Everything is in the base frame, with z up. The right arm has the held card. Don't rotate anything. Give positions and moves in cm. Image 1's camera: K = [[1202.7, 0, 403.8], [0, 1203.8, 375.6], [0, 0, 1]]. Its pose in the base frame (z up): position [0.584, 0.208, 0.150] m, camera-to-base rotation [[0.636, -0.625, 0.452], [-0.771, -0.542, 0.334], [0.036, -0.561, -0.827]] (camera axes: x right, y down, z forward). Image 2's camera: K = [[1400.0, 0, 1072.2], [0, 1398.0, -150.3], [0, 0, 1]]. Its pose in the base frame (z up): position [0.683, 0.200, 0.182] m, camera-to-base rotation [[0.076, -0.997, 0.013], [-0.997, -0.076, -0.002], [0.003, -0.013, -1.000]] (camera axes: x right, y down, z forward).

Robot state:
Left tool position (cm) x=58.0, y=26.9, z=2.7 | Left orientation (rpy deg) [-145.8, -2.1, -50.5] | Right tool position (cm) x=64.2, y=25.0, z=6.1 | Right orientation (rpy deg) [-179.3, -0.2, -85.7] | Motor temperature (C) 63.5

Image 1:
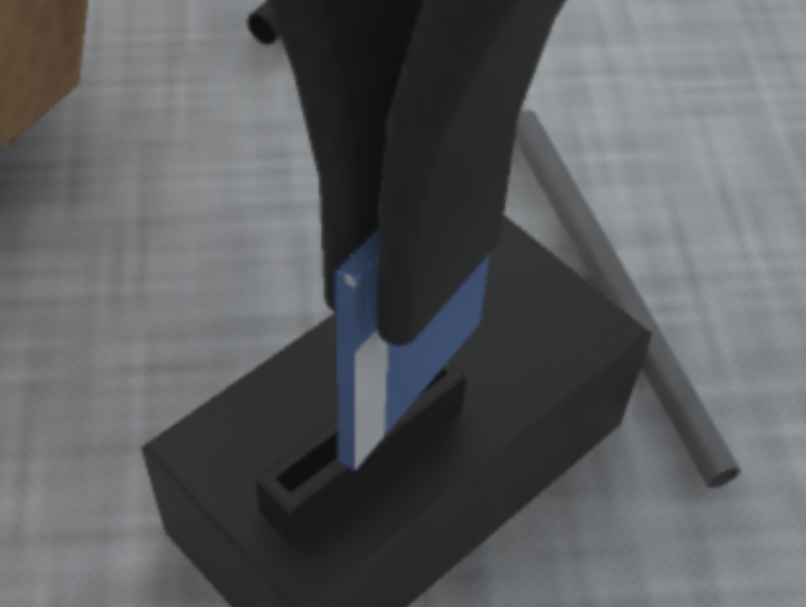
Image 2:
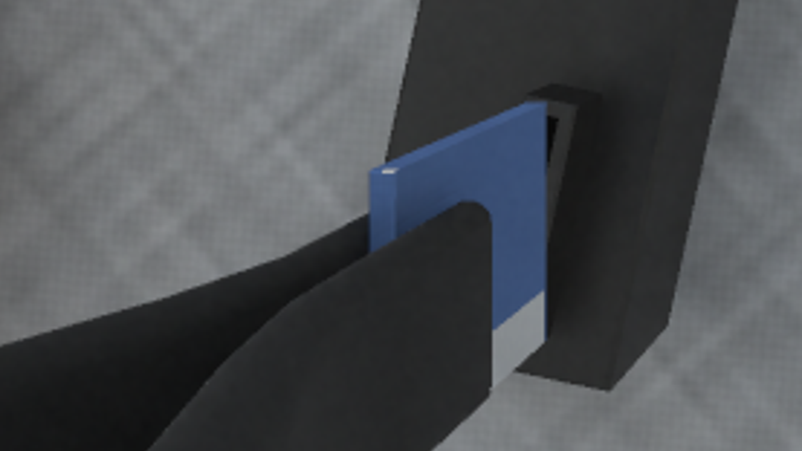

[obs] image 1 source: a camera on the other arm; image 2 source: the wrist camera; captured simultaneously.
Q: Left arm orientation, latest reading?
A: [-145.8, -2.1, -50.5]

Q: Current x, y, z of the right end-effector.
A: x=64.2, y=25.0, z=6.1
